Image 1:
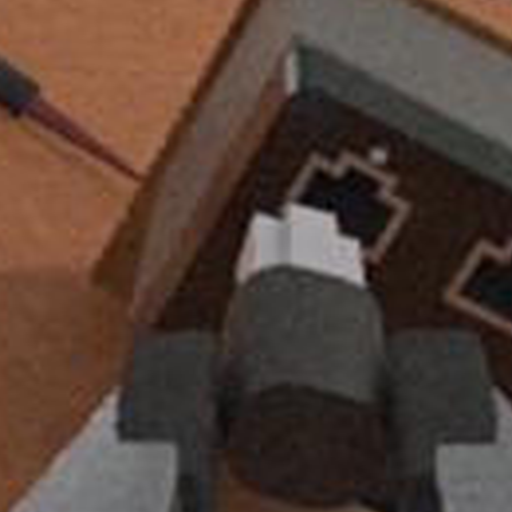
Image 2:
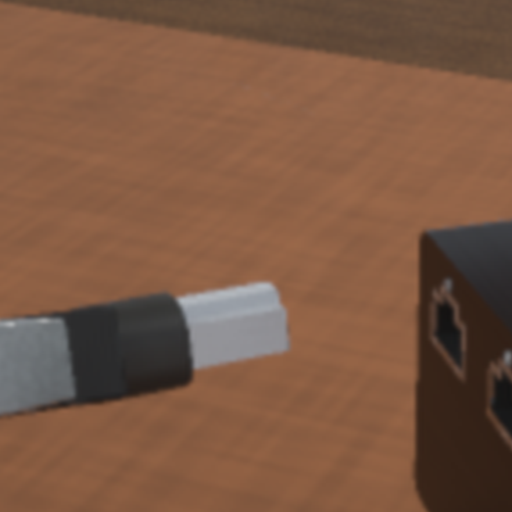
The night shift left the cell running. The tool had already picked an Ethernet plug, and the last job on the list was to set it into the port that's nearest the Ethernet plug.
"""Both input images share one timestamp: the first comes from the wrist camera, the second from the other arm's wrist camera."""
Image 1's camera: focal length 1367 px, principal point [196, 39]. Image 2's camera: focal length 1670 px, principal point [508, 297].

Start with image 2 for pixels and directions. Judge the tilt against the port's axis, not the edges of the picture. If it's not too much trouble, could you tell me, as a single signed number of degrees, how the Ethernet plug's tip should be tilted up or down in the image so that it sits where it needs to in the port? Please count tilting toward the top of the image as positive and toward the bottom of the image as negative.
-3°
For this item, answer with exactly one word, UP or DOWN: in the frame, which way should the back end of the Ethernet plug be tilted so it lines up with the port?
UP
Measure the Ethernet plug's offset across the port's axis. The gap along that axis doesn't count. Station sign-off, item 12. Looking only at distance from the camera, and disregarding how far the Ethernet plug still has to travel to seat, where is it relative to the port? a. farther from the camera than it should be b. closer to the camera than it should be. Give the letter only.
a
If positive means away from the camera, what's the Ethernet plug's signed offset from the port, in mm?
+6 mm
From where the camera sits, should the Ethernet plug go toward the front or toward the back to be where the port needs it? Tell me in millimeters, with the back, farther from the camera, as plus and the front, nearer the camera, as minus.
-6 mm
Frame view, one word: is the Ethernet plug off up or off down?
up
